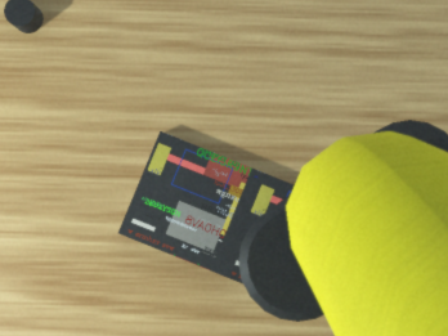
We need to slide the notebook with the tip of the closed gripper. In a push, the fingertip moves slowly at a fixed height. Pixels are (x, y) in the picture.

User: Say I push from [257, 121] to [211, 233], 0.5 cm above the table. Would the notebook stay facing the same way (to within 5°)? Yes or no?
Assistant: Yes
